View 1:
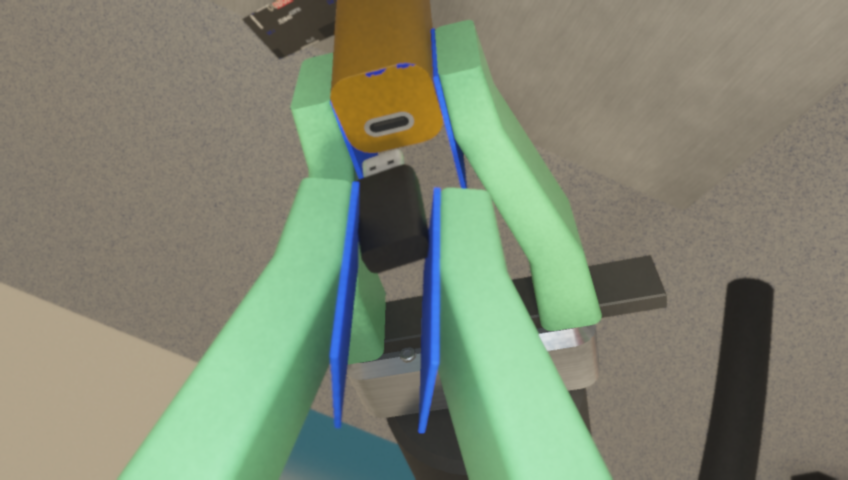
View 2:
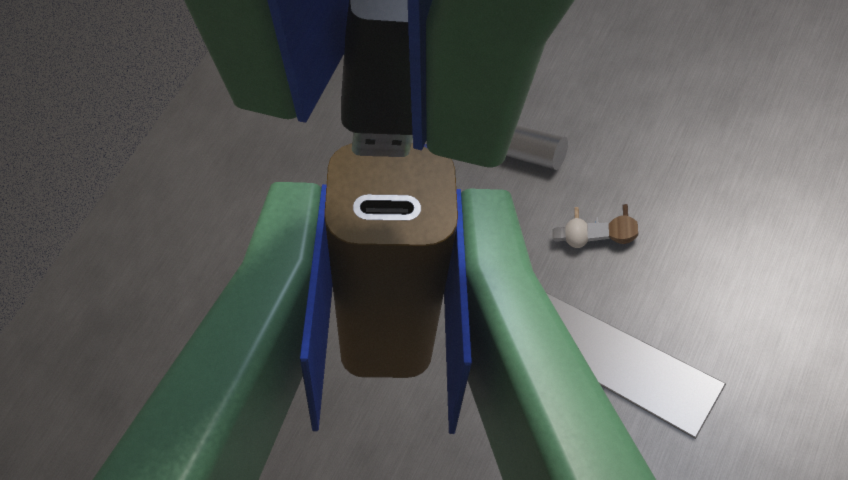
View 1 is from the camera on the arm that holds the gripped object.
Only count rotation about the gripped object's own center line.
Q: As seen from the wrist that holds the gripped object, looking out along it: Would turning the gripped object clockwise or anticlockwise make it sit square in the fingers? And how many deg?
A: 23° clockwise
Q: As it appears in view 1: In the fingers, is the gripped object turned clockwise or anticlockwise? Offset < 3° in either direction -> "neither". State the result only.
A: anticlockwise
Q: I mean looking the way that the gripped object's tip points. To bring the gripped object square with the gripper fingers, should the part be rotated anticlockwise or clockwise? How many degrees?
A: 23° clockwise
